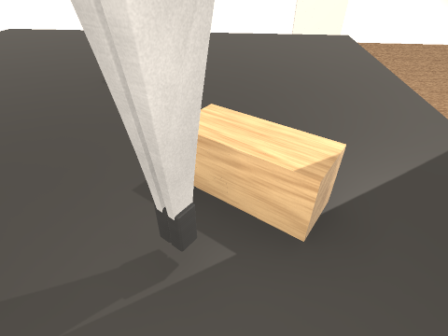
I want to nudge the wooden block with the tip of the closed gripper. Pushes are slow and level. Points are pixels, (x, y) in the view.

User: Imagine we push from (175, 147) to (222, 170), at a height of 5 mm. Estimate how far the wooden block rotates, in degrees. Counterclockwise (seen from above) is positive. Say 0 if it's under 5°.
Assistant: 0
